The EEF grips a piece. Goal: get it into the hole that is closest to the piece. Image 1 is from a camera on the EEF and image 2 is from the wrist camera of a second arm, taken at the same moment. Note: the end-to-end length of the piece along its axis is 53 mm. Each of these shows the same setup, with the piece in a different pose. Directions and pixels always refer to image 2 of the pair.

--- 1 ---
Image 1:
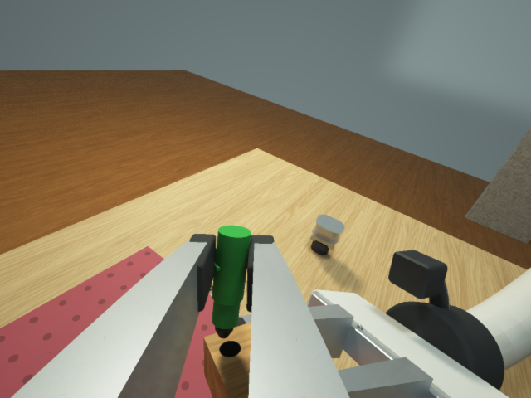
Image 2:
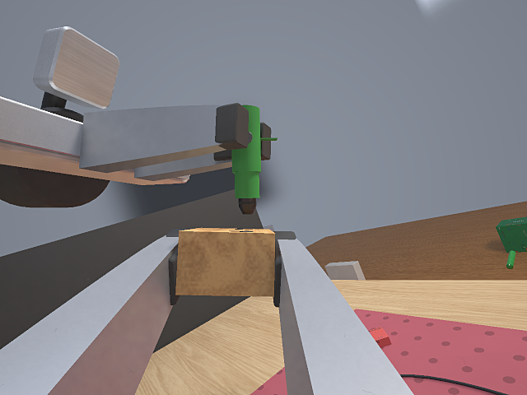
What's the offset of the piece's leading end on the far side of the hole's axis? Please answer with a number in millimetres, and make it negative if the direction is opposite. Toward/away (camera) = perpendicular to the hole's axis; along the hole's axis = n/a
2.8
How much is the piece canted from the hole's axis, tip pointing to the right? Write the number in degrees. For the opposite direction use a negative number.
3
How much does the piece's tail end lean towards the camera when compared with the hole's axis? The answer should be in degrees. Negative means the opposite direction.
5
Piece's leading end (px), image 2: [247, 214]

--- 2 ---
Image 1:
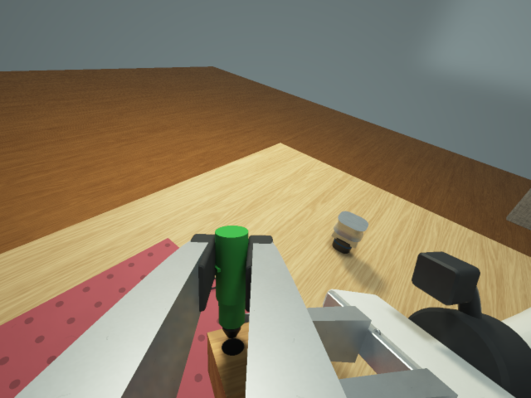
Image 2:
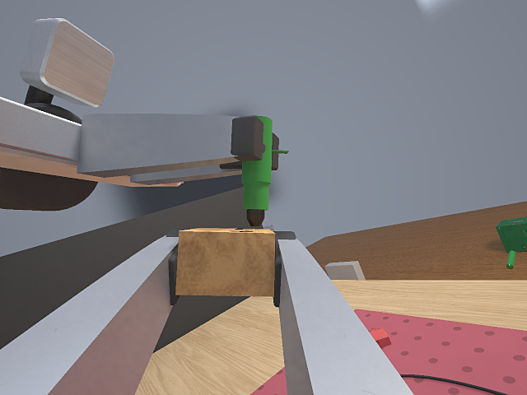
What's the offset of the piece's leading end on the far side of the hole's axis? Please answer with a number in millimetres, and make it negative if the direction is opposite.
-1.2
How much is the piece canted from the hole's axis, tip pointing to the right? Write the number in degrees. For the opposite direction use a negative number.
0
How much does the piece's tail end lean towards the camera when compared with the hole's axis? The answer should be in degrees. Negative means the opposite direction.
0
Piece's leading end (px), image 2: [255, 226]

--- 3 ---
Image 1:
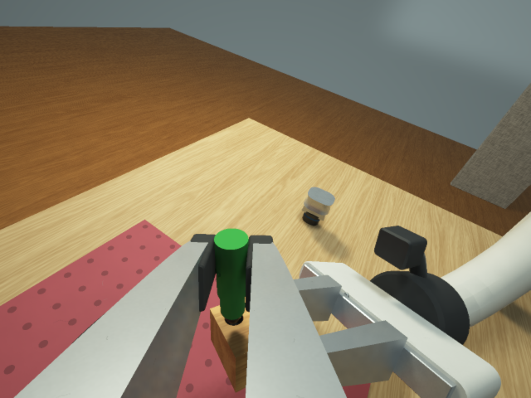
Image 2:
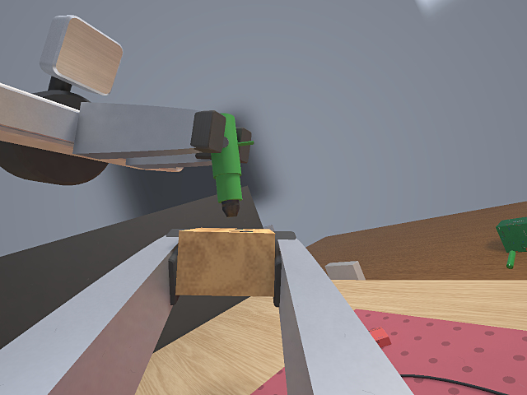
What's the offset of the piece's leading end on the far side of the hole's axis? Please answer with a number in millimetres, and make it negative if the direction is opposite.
3.9
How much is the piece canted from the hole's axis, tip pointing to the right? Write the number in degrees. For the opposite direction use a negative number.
8
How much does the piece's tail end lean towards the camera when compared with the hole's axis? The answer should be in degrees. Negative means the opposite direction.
-5
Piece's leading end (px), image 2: [232, 216]

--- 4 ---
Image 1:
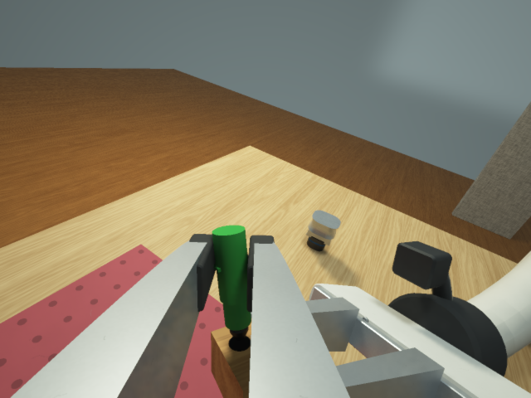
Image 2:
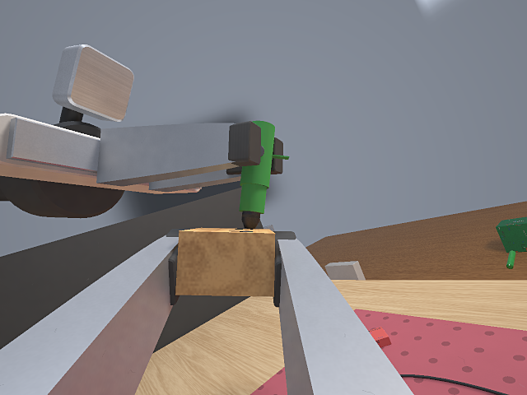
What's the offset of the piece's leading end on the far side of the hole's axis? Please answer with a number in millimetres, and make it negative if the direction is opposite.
-1.4
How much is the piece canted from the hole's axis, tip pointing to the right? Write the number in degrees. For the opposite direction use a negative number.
-5
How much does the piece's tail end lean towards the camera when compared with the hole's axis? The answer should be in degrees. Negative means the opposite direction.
-4
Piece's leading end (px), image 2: [249, 228]

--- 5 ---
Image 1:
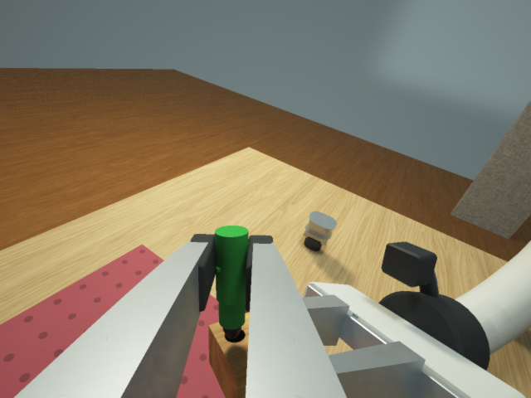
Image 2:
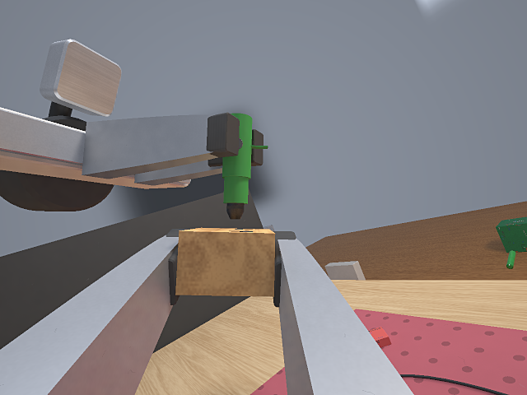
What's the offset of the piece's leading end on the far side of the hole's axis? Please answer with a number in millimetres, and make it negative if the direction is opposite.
3.8
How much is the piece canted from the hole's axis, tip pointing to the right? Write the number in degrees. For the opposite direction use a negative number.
0
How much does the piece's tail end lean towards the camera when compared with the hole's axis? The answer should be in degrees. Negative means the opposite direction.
-1
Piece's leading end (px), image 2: [235, 219]
